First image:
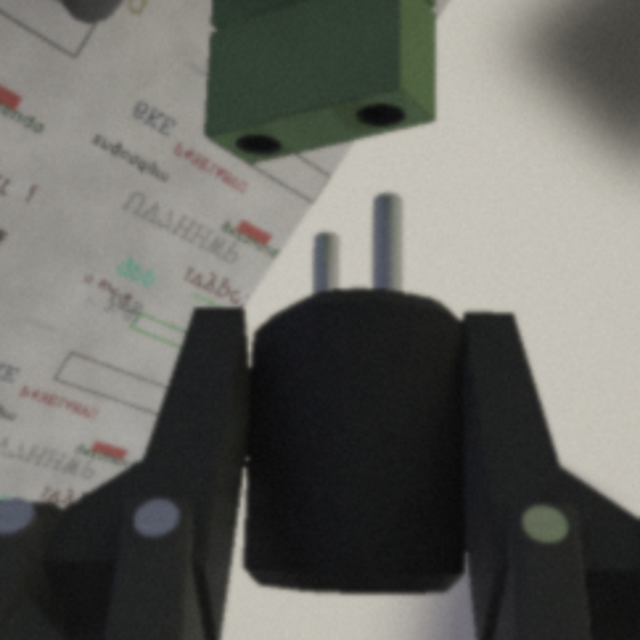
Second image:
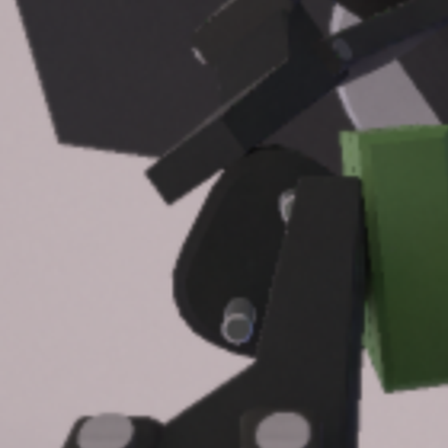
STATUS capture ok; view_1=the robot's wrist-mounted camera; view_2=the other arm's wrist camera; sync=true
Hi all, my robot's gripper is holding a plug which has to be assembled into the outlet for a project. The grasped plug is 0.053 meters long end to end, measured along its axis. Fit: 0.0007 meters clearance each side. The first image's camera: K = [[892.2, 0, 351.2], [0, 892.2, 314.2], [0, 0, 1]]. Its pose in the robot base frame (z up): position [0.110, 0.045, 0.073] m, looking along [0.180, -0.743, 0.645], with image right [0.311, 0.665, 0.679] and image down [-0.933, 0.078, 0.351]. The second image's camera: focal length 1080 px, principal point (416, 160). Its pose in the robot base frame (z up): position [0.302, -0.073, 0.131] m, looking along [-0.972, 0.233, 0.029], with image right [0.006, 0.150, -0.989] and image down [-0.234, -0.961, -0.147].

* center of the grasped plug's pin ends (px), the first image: (355, 216)
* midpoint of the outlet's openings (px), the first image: (317, 130)
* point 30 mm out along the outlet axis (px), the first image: (311, 352)
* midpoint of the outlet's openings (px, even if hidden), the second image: (388, 232)
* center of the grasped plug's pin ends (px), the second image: (266, 269)
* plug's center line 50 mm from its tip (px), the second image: (266, 232)
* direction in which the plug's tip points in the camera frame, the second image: [0.14, 0.04, -0.99]
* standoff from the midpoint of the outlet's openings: 5.6 mm
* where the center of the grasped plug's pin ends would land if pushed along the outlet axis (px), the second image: (267, 275)
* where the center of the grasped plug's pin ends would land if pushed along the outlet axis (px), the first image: (356, 181)
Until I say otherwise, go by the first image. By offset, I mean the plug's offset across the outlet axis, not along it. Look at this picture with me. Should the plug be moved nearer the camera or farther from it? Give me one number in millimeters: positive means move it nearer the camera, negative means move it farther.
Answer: +17.0 mm
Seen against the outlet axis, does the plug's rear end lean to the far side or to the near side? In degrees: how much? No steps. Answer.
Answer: 0 deg
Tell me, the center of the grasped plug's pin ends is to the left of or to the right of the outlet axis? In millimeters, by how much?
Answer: right, 5.6 mm
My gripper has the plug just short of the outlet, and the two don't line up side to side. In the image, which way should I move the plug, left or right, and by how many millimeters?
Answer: Left, 5.6 mm
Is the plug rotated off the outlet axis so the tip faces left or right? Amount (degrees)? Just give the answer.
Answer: 0 deg
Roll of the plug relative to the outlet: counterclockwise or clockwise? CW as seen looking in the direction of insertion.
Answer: counterclockwise
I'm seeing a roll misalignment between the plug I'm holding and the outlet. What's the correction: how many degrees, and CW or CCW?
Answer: 32° CW
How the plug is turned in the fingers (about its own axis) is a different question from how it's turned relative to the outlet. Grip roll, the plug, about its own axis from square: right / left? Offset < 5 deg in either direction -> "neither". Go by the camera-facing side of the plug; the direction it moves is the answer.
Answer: right
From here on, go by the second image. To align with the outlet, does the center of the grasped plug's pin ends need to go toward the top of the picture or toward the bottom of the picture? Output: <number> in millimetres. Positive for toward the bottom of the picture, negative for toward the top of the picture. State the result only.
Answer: -5.7
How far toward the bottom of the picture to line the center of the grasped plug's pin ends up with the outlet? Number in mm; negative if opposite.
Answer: -5.7
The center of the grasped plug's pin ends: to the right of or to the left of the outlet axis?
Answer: left
